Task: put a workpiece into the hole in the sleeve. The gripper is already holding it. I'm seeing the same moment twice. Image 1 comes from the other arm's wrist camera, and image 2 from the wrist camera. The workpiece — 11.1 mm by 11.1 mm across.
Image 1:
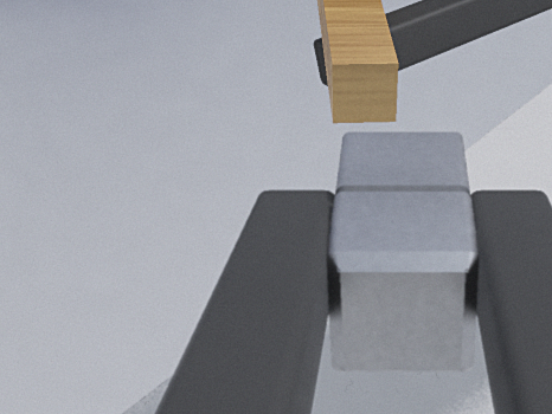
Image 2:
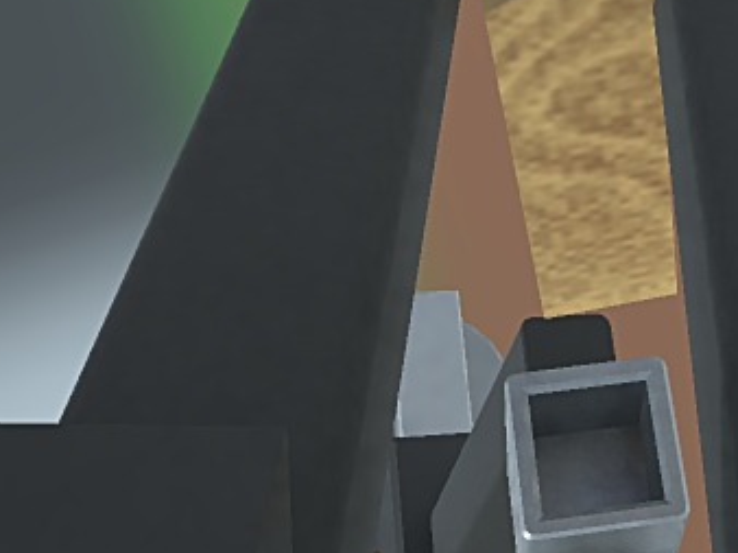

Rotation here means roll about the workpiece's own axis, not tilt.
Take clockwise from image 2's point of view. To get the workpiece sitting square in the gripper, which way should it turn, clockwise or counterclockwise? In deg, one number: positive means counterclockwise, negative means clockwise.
-10
